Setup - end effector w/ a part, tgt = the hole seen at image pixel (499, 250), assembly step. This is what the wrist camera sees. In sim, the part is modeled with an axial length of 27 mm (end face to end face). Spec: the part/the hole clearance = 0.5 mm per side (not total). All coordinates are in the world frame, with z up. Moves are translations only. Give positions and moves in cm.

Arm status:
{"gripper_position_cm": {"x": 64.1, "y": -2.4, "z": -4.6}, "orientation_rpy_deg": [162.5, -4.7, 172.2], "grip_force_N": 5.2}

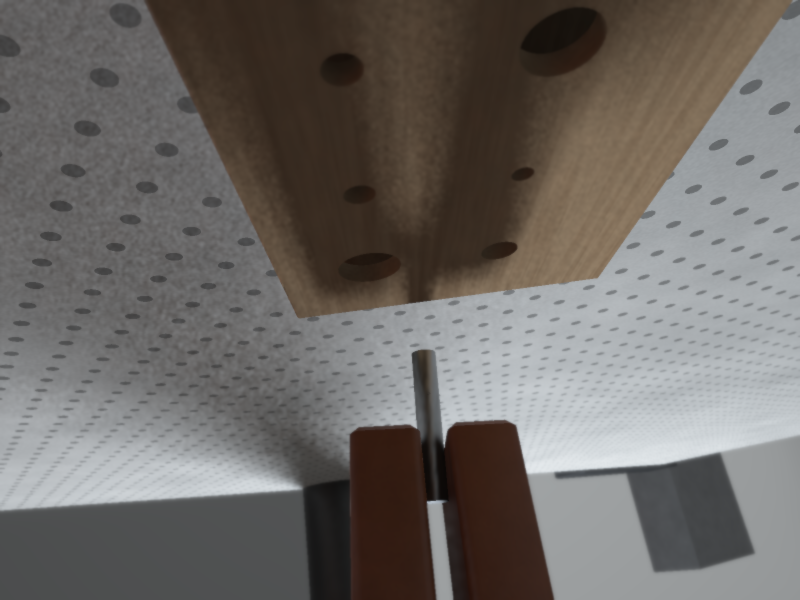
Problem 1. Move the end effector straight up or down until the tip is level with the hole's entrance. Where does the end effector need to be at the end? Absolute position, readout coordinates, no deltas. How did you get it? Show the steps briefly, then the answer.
Now at {"x": 64.1, "y": -2.4, "z": -4.6}
Move by {"x": 0.0, "y": 0.0, "z": -0.6}
x: 64.1 + 0.0 = 64.1
y: -2.4 + 0.0 = -2.4
z: -4.6 - 0.6 = -5.2
So: {"x": 64.1, "y": -2.4, "z": -5.2}
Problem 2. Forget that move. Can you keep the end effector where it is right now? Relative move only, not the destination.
{"x": 0.0, "y": 0.0, "z": 0.0}
